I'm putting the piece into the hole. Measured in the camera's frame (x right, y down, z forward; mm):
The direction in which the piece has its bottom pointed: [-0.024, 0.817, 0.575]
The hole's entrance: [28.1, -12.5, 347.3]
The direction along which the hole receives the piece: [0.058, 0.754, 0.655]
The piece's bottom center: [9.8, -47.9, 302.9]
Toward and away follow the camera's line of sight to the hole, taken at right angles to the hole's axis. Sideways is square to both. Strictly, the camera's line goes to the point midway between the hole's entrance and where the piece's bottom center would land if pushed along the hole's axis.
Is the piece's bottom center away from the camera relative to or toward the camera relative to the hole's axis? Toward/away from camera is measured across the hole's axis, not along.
Toward
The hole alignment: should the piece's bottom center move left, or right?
Right
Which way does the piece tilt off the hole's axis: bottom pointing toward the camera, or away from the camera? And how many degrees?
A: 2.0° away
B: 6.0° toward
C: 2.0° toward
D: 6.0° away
B
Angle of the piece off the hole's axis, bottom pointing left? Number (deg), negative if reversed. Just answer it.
4.5
